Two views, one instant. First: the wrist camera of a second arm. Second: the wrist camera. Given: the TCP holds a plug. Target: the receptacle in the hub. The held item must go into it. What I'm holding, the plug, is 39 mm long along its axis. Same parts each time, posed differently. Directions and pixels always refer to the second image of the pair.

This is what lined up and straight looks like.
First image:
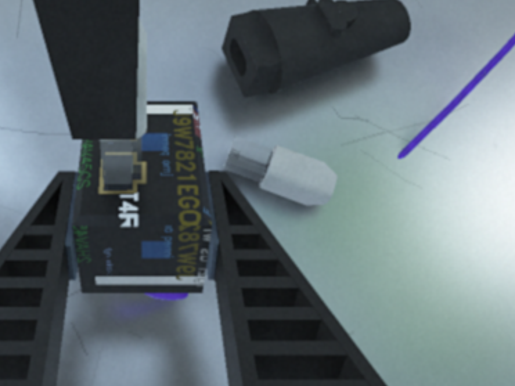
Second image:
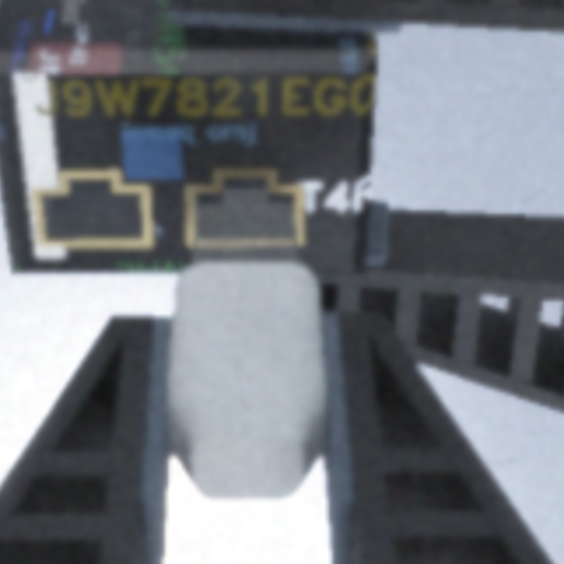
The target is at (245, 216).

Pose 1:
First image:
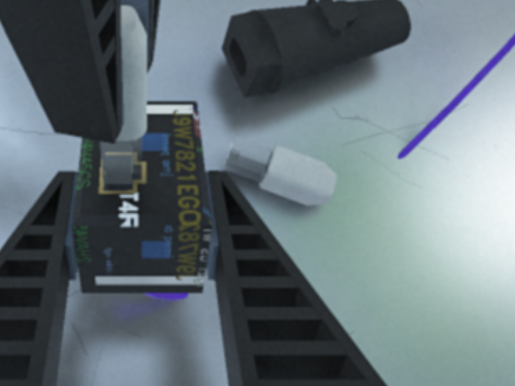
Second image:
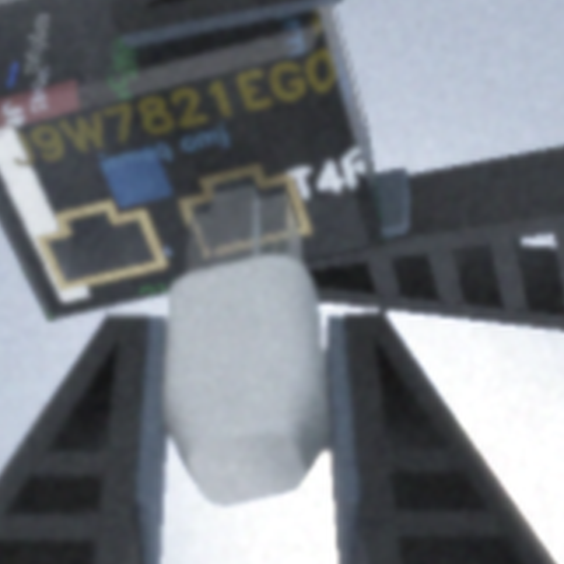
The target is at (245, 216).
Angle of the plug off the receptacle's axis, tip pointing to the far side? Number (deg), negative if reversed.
0
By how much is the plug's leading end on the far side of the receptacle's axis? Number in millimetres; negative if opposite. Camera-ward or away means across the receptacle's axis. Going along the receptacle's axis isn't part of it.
0
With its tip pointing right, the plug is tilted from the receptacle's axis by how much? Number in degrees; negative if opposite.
0
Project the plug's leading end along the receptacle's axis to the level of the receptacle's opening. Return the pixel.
(245, 216)
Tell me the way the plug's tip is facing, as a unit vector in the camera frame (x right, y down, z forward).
[-0.01, -0.61, 0.79]

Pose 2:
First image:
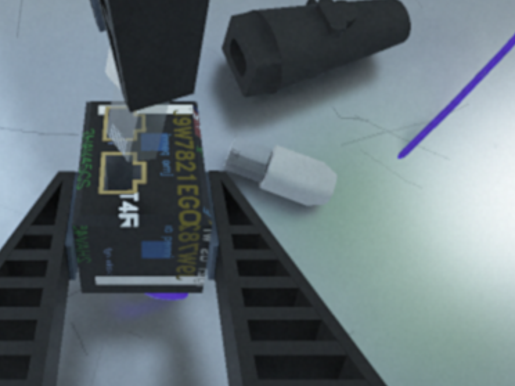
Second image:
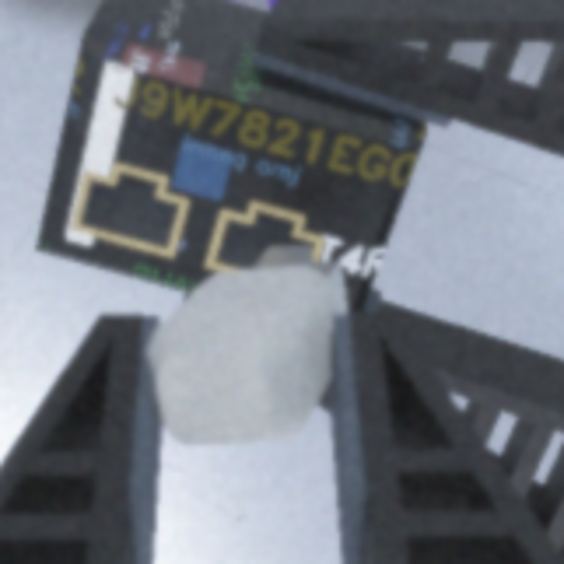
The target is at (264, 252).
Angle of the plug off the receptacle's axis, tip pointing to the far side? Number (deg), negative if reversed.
13
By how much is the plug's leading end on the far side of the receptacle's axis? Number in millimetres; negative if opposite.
-2
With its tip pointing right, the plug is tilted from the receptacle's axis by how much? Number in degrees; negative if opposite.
10
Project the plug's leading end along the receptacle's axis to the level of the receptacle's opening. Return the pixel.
(302, 241)
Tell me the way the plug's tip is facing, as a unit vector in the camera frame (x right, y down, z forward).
[0.23, -0.24, 0.94]

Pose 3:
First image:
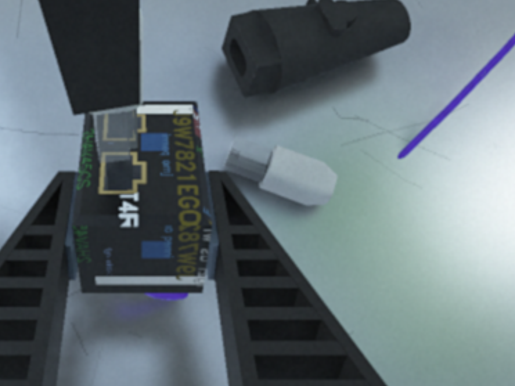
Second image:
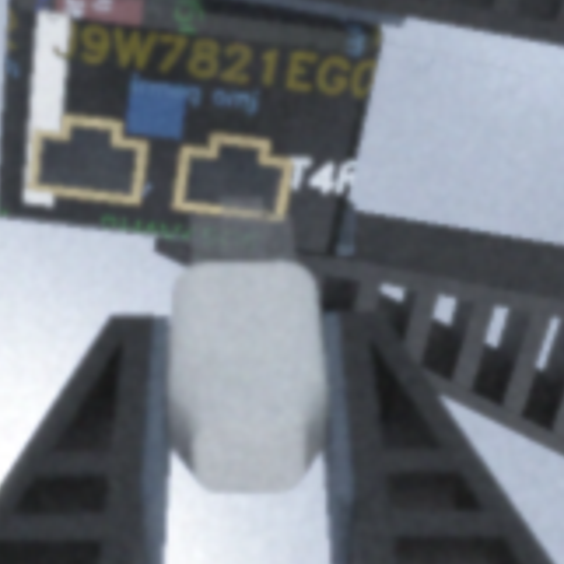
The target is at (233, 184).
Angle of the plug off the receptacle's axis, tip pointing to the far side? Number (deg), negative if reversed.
0
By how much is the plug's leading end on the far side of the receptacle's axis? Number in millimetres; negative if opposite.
1
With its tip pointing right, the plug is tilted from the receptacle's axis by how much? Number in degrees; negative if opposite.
0
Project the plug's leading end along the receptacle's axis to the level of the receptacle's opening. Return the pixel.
(240, 193)
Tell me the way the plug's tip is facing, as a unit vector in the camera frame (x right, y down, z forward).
[-0.02, -0.54, 0.84]

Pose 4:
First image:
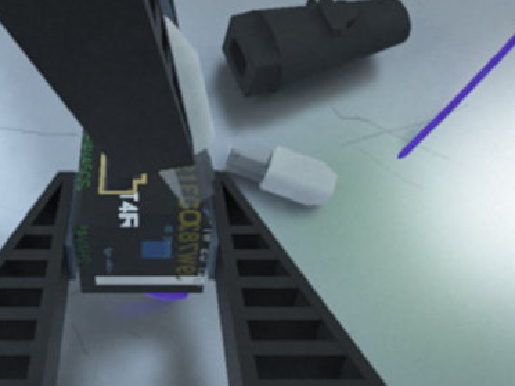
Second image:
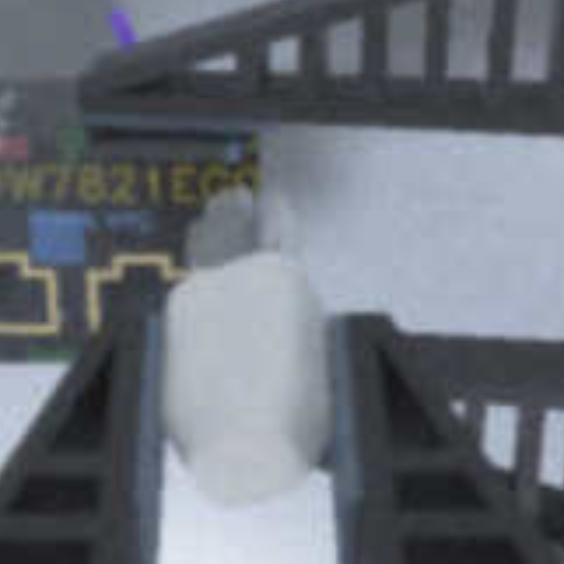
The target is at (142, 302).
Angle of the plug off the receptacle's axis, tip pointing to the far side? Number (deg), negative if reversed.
-13
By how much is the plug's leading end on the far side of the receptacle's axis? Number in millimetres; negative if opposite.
-17
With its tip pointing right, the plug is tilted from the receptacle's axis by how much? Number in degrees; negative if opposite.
-5
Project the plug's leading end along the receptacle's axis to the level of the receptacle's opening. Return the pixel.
(248, 194)
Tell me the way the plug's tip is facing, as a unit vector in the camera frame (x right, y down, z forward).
[-0.01, -0.61, 0.79]

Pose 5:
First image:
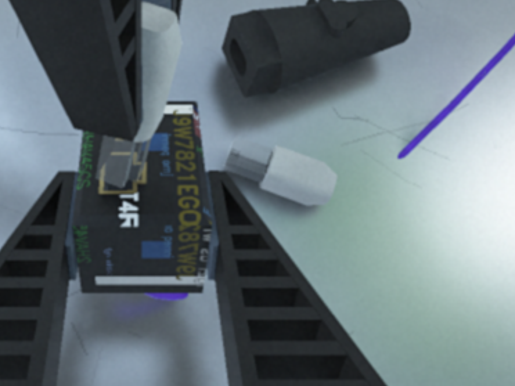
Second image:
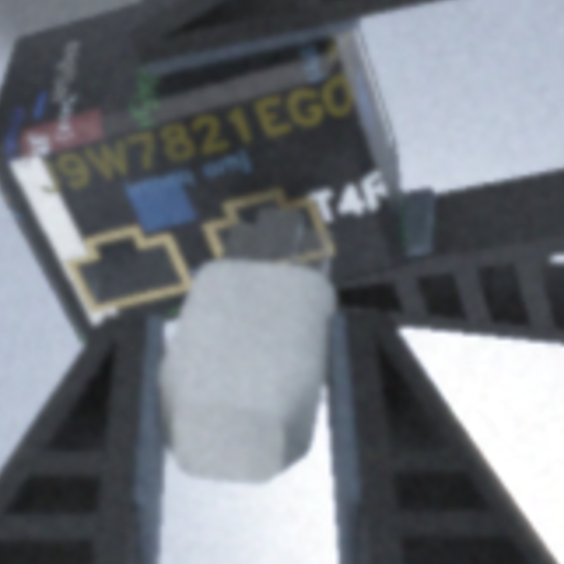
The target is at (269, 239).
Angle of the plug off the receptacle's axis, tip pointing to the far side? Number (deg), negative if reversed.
9
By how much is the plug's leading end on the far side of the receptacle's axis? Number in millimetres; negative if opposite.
0
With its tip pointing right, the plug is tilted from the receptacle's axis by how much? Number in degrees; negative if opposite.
7
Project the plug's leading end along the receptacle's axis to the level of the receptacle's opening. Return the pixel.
(280, 236)
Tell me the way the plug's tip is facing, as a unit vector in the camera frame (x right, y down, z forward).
[0.14, -0.47, 0.87]
